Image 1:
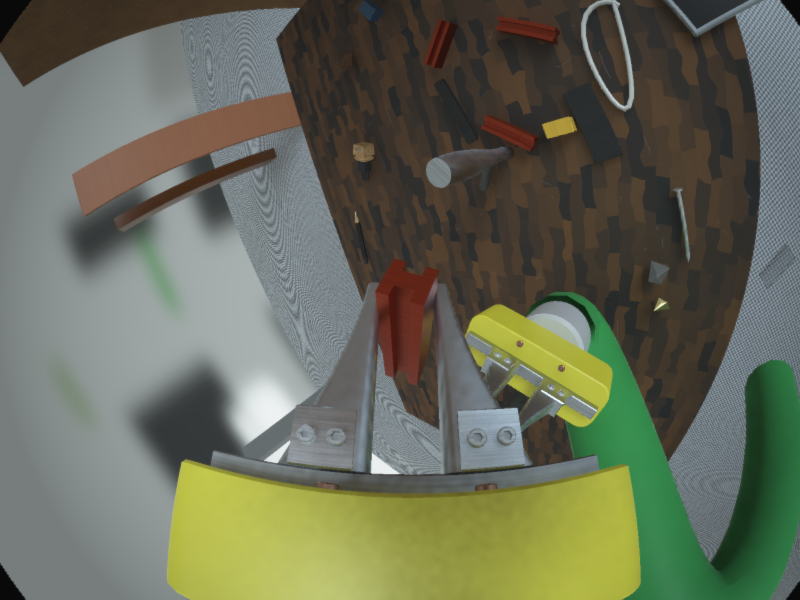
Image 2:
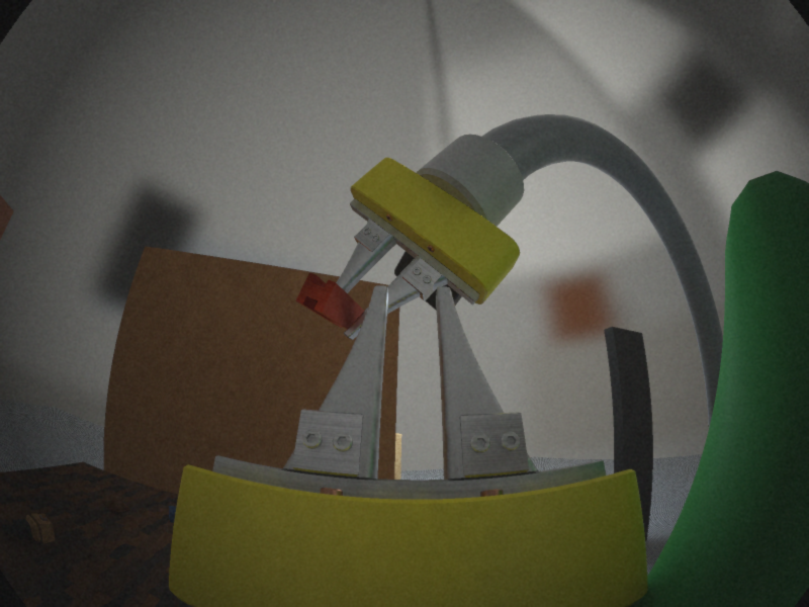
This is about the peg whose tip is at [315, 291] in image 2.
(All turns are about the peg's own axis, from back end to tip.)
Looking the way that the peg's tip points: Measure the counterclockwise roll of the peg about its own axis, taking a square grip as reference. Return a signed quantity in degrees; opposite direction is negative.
-20
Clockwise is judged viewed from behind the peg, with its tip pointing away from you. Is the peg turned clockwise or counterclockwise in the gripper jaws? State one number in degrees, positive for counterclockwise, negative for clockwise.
-20
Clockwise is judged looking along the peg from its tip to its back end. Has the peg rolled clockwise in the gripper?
no
